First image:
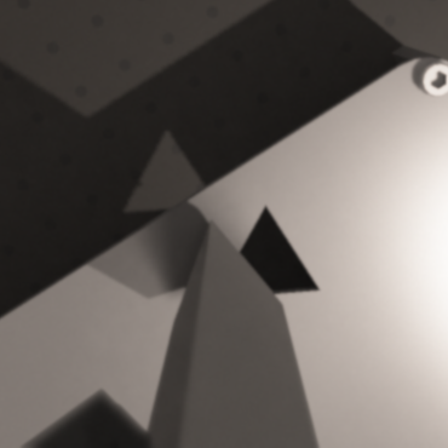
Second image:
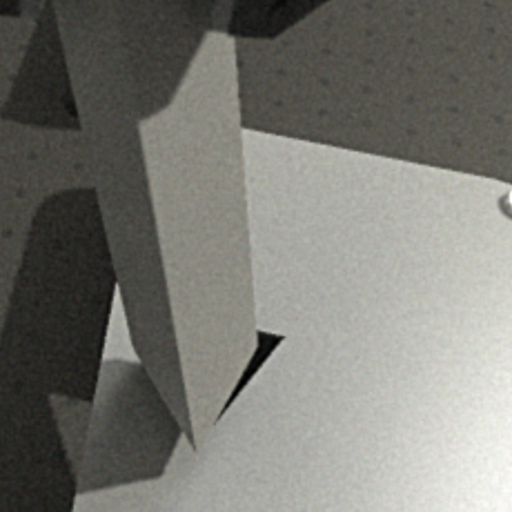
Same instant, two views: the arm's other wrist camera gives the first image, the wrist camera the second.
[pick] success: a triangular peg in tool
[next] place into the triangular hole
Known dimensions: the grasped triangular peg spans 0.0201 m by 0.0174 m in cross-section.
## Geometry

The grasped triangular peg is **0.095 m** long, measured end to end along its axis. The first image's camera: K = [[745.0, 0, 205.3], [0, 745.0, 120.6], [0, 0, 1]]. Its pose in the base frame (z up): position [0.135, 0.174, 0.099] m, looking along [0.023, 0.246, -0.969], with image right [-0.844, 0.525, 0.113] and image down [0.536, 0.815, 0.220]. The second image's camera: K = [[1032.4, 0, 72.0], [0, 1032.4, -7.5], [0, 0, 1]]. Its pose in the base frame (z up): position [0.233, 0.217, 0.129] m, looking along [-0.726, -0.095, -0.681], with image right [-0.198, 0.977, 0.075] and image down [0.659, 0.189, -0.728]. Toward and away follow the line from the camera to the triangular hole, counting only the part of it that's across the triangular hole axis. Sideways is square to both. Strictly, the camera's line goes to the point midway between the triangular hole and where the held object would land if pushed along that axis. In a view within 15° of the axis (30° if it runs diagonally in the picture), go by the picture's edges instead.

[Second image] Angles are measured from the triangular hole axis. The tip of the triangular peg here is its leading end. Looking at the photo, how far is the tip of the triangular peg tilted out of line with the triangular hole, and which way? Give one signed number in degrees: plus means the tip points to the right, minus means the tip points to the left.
13°
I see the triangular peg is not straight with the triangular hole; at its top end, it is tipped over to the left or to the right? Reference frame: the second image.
It is tipped to the left.
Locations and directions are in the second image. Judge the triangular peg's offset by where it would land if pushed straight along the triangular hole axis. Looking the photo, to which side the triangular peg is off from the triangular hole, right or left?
Left
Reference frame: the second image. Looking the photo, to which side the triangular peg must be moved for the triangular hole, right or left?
Right
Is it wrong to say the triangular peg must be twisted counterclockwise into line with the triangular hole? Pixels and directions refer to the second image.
Yes
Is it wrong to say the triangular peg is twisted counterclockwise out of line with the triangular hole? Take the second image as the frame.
No
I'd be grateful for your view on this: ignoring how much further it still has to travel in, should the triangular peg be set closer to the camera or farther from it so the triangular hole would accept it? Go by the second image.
farther
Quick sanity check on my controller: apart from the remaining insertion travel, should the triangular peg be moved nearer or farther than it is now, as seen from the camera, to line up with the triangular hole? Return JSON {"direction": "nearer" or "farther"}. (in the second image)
{"direction": "farther"}
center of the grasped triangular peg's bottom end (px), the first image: (222, 281)
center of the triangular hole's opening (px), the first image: (266, 265)
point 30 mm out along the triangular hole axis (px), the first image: (305, 347)
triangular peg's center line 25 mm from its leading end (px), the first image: (220, 325)
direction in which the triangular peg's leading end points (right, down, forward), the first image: [0.03, -0.04, 1.00]
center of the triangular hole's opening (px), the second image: (221, 355)
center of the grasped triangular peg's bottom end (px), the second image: (195, 381)
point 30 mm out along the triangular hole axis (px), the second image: (256, 255)
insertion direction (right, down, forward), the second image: [-0.07, 0.73, 0.68]
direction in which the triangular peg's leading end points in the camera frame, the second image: [0.16, 0.74, 0.66]
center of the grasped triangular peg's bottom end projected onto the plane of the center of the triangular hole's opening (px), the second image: (190, 395)
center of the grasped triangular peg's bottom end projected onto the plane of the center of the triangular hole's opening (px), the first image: (219, 271)
